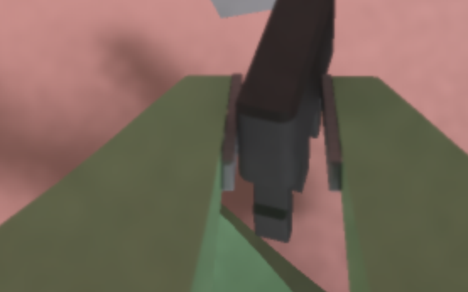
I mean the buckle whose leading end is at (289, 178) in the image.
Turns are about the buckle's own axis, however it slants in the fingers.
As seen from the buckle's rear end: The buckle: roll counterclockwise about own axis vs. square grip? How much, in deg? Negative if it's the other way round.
-14.7
